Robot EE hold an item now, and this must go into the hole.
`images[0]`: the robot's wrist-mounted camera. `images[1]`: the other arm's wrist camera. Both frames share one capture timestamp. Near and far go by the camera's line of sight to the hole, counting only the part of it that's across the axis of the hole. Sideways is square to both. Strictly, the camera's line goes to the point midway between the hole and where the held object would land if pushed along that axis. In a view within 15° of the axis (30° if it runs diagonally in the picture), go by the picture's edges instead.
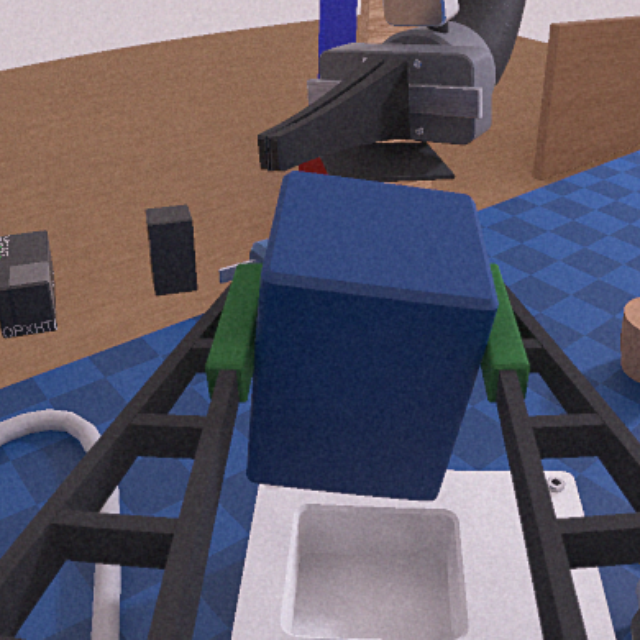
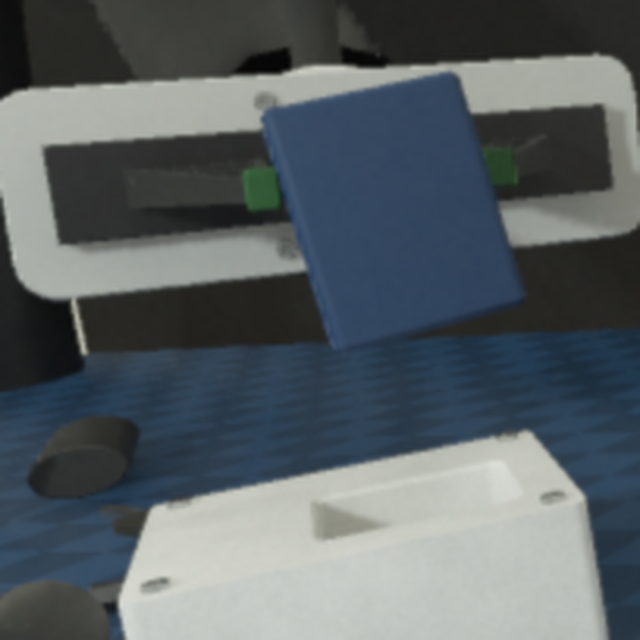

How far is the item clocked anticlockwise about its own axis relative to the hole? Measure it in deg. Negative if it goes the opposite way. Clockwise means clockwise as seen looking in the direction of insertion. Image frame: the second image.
1
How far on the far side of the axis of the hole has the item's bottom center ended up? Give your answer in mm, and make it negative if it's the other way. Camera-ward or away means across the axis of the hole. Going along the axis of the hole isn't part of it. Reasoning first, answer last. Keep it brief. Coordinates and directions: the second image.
The second image: bottom at [428, 326], hole at [415, 497]
The first image: bottom at [344, 429], hole at [375, 568]
Let g be the gap along the axis, d the offset away from the second image's camera, and s the offset to the right in the second image
s ≈ 8.0 mm
In the second image it looks 32.4 mm out along the axis: 0.97 g + 0.23 d = 32.4
In the first image it looks 26.7 mm out along the axis: 0.63 g - 0.77 d = 26.7
Solving: g = 34.9 mm, d = -6.2 mm
So: -6.2
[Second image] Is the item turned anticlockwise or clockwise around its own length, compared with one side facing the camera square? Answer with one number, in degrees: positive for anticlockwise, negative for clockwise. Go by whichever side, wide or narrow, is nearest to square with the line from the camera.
4
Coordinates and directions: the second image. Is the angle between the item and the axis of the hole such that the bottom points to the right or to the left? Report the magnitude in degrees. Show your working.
Bottom at [428, 326]
30 mm back along its center line: [381, 178]
If it were straight, that would be at [400, 175]
The difference has a component of 19.1 px to the left
At about 5.57 px/mm, that's 19.1 / 5.57 = 3.4 mm
Its tail end leans asin(3.4 / 30) = 7° that way, so its bottom points to the right
So: 7° right
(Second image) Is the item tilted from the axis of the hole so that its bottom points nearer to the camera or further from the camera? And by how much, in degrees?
5° nearer
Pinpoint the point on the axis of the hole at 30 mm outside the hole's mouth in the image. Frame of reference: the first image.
[382, 471]
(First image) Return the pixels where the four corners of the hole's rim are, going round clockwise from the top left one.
[299, 505], [454, 511], [464, 638], [283, 631]
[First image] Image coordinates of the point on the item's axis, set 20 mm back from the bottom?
[359, 351]
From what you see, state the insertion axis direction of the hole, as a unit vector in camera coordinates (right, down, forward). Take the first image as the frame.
[-0.04, 0.89, 0.45]
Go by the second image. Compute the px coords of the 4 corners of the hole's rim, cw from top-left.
[315, 498], [497, 460], [521, 496], [319, 541]
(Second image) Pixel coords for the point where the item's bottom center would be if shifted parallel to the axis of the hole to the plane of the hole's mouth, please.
[458, 496]
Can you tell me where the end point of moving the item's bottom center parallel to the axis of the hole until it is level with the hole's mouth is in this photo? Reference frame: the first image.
[341, 545]
